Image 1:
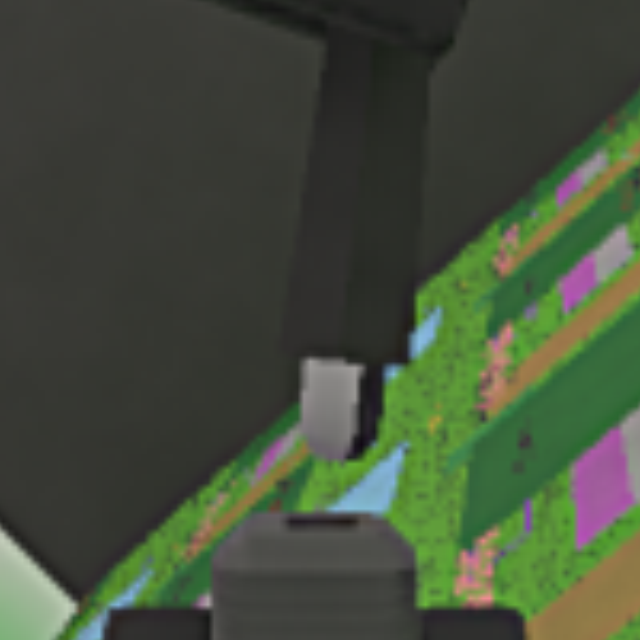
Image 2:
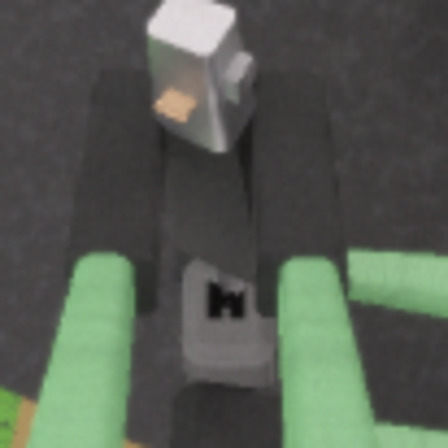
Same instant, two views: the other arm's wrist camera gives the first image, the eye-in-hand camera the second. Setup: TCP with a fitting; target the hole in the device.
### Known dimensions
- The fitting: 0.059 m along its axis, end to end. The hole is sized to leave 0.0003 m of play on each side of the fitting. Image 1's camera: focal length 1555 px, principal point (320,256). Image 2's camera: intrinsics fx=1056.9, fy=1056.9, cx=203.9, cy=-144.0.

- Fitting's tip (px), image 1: (336,459)
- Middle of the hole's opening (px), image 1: (321,522)
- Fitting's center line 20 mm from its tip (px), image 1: (363,207)
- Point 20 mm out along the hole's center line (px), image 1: (321,269)
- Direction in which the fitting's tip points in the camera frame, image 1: [-0.11, 0.99, -0.06]
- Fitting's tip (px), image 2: (233,278)
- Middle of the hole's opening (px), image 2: (226,299)
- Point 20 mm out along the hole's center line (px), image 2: (224,247)
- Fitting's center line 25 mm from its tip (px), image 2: (218,188)
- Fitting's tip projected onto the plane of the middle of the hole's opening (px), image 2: (233,291)
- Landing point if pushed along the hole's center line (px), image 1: (336,524)

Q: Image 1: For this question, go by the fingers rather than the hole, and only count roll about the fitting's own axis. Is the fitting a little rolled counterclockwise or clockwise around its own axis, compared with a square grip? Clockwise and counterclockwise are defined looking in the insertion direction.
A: Clockwise

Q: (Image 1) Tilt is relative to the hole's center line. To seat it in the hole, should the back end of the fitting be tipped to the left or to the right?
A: left

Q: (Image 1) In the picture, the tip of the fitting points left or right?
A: left

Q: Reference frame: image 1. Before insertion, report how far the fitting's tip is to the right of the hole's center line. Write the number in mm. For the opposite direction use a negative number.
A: 1

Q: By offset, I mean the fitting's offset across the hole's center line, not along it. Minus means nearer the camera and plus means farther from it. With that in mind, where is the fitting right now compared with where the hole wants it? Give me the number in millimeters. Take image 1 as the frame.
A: -1 mm

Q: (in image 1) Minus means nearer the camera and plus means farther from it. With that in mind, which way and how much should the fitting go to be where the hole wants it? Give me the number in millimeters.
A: +1 mm

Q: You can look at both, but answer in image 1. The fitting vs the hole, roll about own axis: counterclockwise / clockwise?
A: Clockwise

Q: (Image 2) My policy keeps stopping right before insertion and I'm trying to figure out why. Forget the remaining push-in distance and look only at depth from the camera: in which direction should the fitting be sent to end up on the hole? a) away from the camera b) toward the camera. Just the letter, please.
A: b

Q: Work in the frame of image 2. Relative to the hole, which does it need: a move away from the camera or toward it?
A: toward
